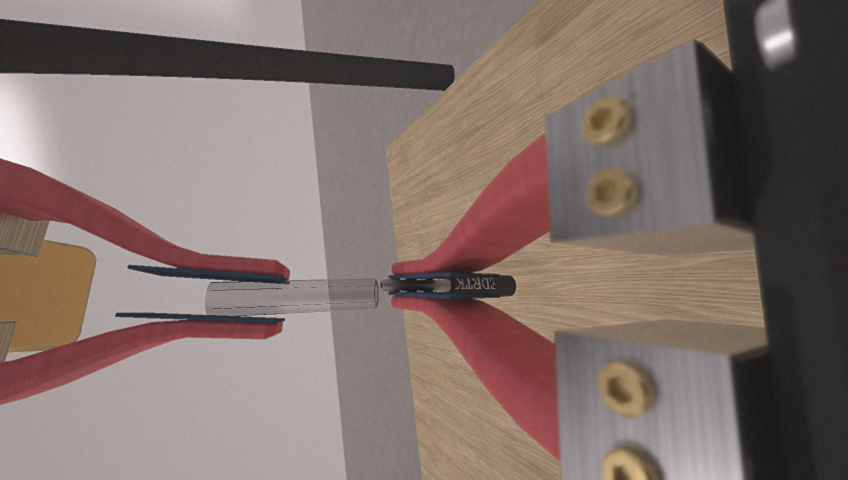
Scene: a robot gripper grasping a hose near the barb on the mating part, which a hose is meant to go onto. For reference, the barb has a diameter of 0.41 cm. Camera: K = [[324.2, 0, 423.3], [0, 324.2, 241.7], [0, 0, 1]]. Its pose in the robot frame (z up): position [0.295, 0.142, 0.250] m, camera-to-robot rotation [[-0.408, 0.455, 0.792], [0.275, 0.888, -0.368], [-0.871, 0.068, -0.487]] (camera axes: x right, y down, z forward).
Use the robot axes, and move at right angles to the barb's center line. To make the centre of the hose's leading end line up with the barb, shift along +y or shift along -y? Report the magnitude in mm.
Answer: -y, 3 mm
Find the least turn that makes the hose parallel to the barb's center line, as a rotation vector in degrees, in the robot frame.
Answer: [-2, -10, -1]
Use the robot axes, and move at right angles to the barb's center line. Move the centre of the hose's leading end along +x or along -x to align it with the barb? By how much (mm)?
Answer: +x, 2 mm
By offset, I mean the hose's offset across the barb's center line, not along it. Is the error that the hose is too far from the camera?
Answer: No
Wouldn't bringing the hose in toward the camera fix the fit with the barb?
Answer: No
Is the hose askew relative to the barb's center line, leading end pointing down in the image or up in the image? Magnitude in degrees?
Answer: up, 2 degrees
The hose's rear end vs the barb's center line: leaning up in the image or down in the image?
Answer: down
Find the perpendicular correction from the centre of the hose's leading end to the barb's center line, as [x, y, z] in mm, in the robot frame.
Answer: [1.9, -3.2, -0.4]
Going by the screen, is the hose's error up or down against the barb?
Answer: The error is down on the screen.
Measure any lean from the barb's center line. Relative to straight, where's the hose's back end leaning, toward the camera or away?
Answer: It's leaning away from the camera.
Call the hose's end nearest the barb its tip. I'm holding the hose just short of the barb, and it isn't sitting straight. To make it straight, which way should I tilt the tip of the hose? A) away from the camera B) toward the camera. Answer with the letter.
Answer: A
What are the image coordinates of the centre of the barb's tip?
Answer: x=381, y=285
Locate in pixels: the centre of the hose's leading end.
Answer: x=376, y=293
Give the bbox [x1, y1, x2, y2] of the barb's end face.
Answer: [379, 279, 383, 290]
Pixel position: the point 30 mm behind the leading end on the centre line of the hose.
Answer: x=255, y=298
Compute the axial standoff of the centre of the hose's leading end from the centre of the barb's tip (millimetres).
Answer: 3 mm
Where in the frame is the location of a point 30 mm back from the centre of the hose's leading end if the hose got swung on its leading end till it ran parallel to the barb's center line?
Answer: x=254, y=294
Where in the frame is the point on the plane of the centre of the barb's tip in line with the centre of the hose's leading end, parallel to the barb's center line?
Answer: x=385, y=293
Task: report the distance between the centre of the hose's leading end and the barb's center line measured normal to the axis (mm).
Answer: 4 mm
